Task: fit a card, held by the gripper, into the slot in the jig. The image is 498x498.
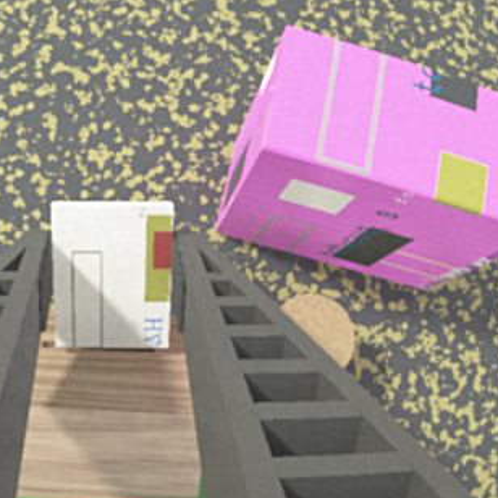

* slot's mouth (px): (98, 346)
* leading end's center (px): (111, 345)
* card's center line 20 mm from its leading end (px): (112, 259)
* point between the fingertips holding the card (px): (112, 252)
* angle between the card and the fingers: 90.0 deg
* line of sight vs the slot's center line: 60.8 deg
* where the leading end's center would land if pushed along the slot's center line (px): (111, 356)
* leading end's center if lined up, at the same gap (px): (98, 336)
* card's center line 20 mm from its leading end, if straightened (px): (115, 259)
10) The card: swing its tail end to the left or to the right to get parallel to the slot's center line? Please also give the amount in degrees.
2.1 deg right
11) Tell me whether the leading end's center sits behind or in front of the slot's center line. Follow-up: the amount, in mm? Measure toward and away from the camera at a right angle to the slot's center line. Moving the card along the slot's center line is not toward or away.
3.9 mm in front
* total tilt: 2.2 deg
